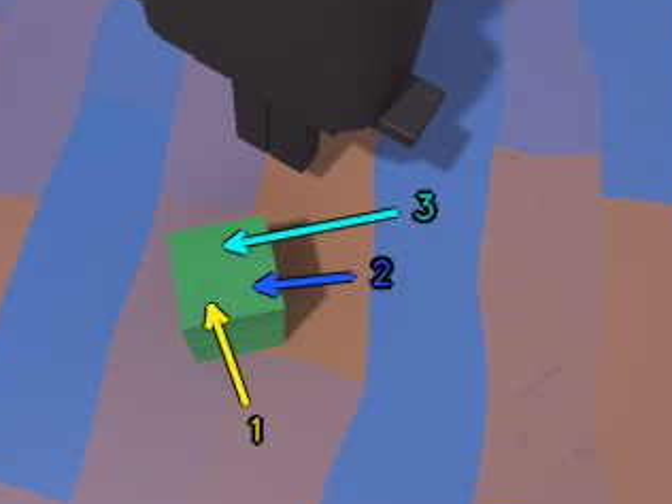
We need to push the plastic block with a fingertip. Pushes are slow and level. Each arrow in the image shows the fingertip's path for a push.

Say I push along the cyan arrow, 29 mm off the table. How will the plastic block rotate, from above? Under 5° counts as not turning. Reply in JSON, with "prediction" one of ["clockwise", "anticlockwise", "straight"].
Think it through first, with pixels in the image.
The push goes from [394, 212] to [227, 245].
In the image, it goes mostly left.
The center of mass is at [228, 292]. Projected to the push's height, it's at [227, 283].
The push's line passes above the center of mass.
Pushing left, above the center of mass, turns it counterclockwise.
Answer: {"prediction": "anticlockwise"}
